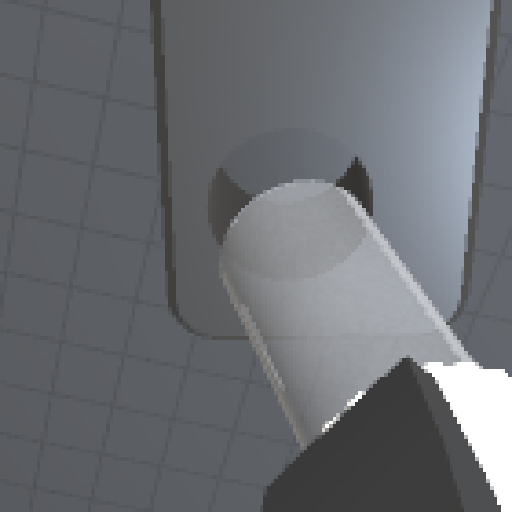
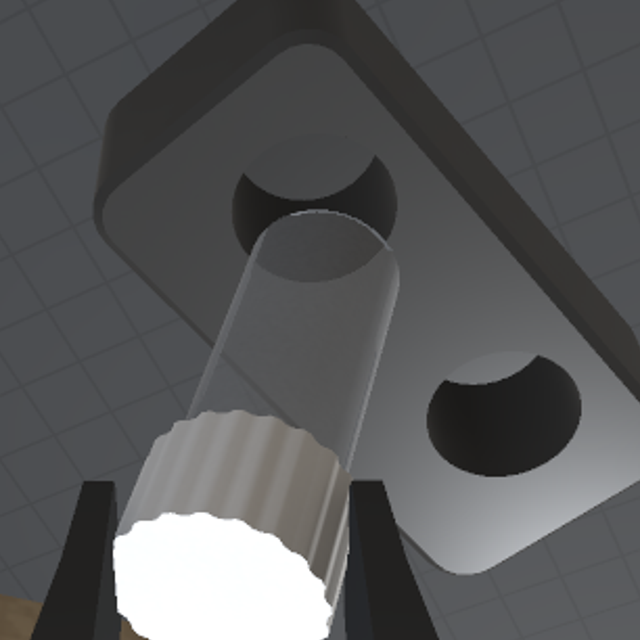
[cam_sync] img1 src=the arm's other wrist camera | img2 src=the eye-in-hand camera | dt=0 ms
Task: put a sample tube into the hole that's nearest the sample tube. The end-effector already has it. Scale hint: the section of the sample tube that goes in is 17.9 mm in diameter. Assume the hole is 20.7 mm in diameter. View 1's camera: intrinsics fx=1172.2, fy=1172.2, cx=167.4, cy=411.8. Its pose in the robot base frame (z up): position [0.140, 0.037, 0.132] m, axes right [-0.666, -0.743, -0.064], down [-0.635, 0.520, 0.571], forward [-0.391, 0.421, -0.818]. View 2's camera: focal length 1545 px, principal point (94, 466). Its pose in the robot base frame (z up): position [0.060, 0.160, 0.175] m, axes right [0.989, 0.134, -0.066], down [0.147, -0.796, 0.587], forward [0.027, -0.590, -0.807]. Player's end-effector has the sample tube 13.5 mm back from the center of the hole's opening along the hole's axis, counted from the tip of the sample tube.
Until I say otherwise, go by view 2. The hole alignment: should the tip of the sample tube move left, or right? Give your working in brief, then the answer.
Tip at (325, 268), hole at (314, 210)
Gap along the axis ≈ 13.5 mm
Pushed straight in, it lands at (319, 217)
Its miss has a component of 5.0 px right
Scale that way ≈ 8.02 px/mm
Offset = 5.0 / 8.02 = 0.6 mm
Answer: left

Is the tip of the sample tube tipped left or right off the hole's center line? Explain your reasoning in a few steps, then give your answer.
Tip at (325, 268)
50 mm back along its center line: (225, 566)
If it were straight, that would be at (355, 528)
The difference has a component of 134.6 px left
At about 10.56 px/mm, that's 134.6 / 10.56 = 12.7 mm
Its rear end leans asin(12.7 / 50) = 15° that way, so its tip points right
Answer: right

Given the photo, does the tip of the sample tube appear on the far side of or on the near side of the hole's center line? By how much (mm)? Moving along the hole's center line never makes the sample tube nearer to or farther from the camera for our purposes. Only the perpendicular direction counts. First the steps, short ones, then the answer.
View 2: tip at (325, 268), hole at (314, 210)
View 1: tip at (293, 247), hole at (290, 207)
Let g be the gap along the axis, d the offset away from view 2's camera, and s the offset to the right in view 2
s ≈ 0.6 mm
In view 2 it looks 7.0 mm out along the axis: 0.45 g + 0.89 d = 7.0
In view 1 it looks 4.6 mm out along the axis: 0.42 g - 0.73 d - 0.53 s = 4.6
Solving: g = 13.5 mm, d = 1.0 mm
Answer: 1.0 mm to the far side

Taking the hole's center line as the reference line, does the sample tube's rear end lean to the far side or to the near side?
far side
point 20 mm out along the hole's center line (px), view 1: (293, 284)
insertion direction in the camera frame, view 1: [0.06, -0.57, 0.82]
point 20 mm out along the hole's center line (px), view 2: (322, 288)
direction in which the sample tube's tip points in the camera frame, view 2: [0.30, -0.67, 0.68]
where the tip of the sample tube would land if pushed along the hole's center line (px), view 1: (290, 198)

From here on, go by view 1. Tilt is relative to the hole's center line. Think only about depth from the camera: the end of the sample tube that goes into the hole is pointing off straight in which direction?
Toward the camera

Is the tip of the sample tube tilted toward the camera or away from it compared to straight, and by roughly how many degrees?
Toward the camera, 4°
